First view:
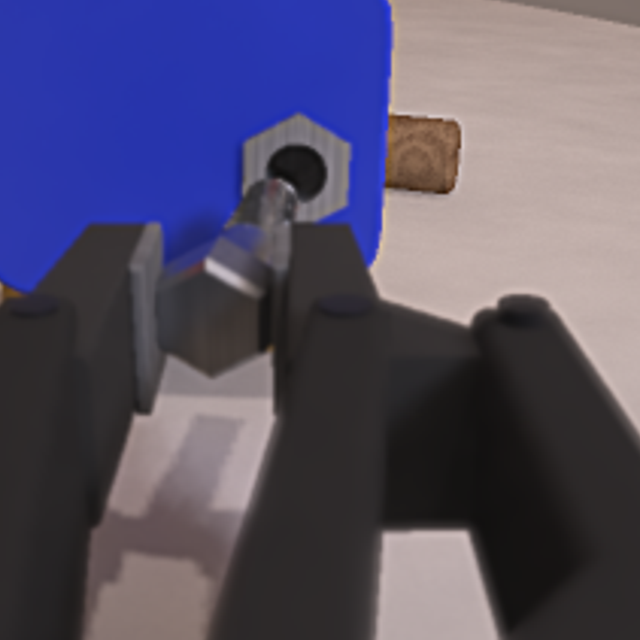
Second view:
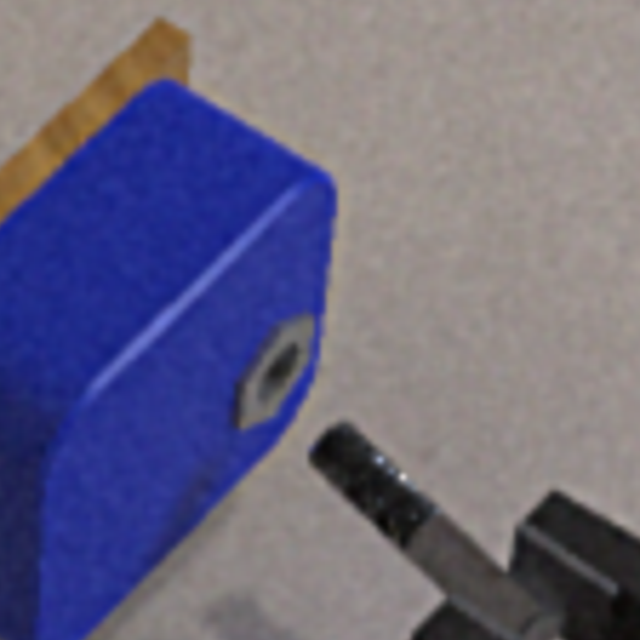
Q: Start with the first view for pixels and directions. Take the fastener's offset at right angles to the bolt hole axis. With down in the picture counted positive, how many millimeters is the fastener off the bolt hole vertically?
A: 1.7 mm

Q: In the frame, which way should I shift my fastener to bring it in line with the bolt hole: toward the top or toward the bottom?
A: top

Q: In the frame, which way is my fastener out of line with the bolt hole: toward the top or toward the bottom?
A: bottom

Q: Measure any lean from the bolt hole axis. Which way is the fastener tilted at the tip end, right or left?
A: Right

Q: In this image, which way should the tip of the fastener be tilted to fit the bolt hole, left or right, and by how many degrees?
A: Left, 10.2 degrees

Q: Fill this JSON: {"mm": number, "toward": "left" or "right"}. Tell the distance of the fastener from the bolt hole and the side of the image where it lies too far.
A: {"mm": 3.6, "toward": "left"}

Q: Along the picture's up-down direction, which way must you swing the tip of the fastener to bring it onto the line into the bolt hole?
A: Downward

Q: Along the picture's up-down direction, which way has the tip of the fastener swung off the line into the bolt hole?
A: Upward

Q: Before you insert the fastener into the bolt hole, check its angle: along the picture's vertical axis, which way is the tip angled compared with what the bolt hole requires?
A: Up
